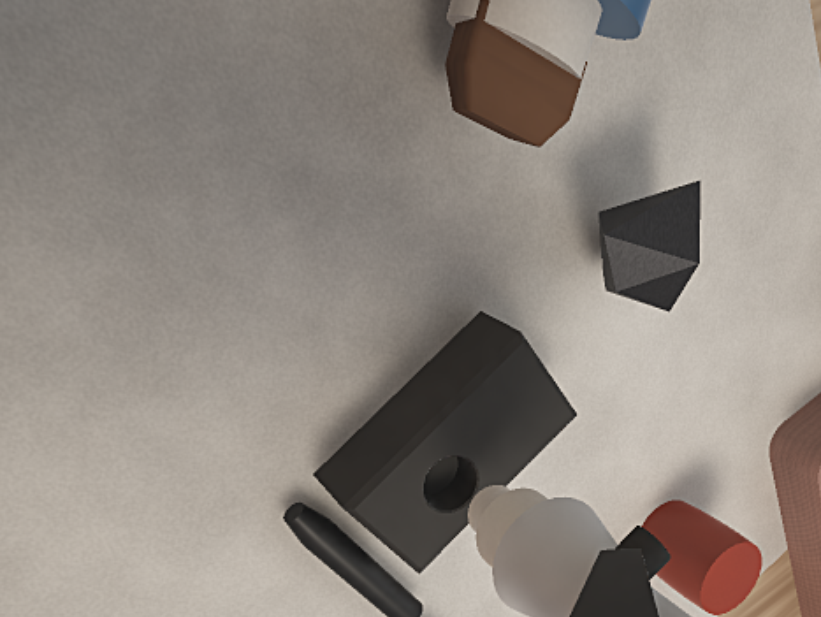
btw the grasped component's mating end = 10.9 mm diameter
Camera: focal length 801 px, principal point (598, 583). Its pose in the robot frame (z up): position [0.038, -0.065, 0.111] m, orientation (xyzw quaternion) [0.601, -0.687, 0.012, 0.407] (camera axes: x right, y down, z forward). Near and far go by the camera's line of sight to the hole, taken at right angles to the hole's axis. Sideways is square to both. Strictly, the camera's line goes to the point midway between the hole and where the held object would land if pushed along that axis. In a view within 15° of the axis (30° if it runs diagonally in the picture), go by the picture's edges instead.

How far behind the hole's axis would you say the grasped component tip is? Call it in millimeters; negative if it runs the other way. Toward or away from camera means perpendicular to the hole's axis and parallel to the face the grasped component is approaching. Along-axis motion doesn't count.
0
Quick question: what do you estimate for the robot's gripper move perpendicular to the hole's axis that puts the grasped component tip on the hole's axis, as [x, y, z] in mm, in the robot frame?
[-0.8, 1.2, 0.0]
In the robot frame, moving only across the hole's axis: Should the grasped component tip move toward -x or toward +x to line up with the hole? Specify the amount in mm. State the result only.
-x, 1 mm
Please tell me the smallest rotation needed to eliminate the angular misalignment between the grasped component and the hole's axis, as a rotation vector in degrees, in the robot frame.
[0, -2, 0]
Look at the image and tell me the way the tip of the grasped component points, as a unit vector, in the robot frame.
[-0.03, -0.01, -1.00]
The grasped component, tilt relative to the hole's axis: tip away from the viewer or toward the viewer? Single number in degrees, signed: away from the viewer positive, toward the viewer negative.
1
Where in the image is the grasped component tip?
(491, 509)
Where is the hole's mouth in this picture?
(451, 484)
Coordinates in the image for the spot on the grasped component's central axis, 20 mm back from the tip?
(544, 552)
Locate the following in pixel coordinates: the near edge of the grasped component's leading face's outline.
(475, 495)
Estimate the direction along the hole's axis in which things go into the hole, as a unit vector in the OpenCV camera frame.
[-0.57, -0.47, 0.67]
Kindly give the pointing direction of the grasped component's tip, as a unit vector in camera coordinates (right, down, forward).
[-0.57, -0.45, 0.69]
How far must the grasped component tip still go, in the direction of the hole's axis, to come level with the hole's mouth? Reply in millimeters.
15 mm
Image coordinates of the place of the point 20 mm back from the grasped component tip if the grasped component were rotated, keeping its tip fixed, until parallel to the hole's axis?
(545, 555)
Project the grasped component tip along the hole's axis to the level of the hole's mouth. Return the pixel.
(456, 480)
